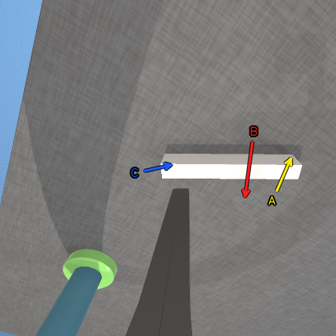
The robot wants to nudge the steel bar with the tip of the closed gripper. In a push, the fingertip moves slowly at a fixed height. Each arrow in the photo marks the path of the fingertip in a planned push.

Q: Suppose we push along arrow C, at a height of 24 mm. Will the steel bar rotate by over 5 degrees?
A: No.
